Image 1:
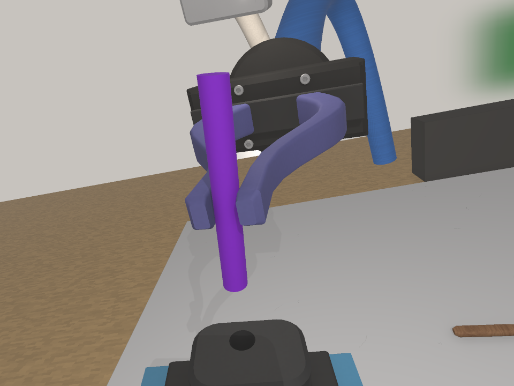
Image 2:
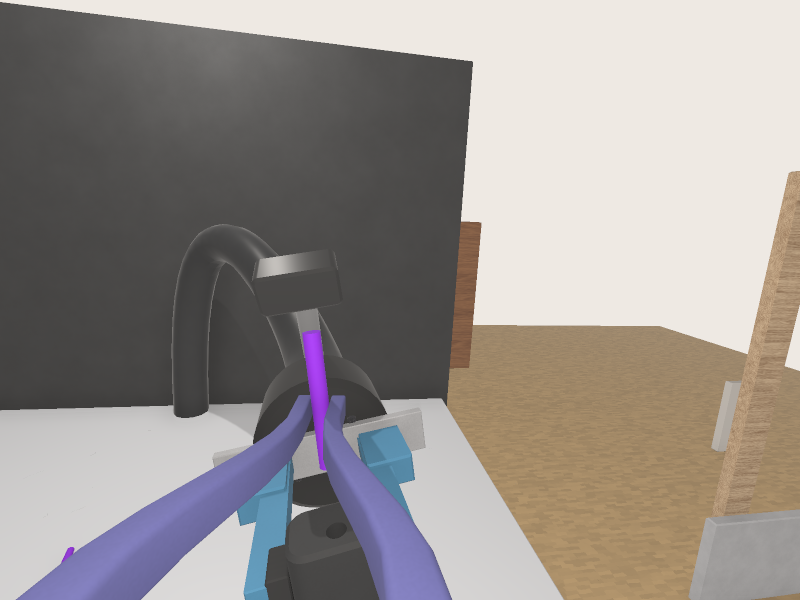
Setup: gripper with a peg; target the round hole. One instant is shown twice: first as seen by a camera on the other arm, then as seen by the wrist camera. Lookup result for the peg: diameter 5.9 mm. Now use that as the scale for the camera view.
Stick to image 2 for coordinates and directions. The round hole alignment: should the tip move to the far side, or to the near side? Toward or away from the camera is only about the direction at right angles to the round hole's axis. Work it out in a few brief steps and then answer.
Image 2: tip at (328, 465), round hole at (336, 530)
Image 1: tip at (235, 283), round hole at (242, 340)
Let g be the gap along the axis, d the offset away from image 2's camera, and s the offset to the right in image 2
s ≈ 0.9 mm
In image 2 it looks 19.7 mm out along the axis: 0.76 g + 0.65 d = 19.7
In image 1 it looks 12.4 mm out along the axis: 0.7 g - 0.71 d - 0.01 s = 12.4
Solving: g = 22.2 mm, d = 4.4 mm
=> Near side

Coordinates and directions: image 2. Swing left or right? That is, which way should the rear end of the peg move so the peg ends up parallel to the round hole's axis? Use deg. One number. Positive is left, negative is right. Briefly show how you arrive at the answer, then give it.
Tip at (328, 465)
30 mm back along its center line: (317, 382)
If it were straight, that would be at (314, 385)
The difference has a component of 3.3 px right
At about 3.11 px/mm, that's 3.3 / 3.11 = 1.1 mm
Its rear end leans asin(1.1 / 30) = 2° that way, so its tip points left
=> 2

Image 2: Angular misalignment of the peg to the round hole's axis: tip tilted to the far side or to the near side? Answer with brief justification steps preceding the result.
If it were straight, the peg would be seen about 57° from end-on
It's seen about 61° from end-on
Its rear end leans 61 - 57 = 4° to the far side, so its tip points to the near side
=> Near side

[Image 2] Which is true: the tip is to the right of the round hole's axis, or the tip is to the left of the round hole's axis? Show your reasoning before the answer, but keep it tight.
Tip at (328, 465), round hole at (336, 530)
Gap along the axis ≈ 22.2 mm
Pushed straight in, it lands at (337, 520)
Its miss has a component of 2.7 px right
Scale that way ≈ 2.96 px/mm
Offset = 2.7 / 2.96 = 0.9 mm
=> Right
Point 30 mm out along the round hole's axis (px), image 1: (236, 245)
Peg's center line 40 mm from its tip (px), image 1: (217, 115)
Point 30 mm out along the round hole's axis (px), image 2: (323, 453)
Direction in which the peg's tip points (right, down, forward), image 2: [0.09, 0.99, 0.14]
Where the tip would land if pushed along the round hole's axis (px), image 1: (239, 353)
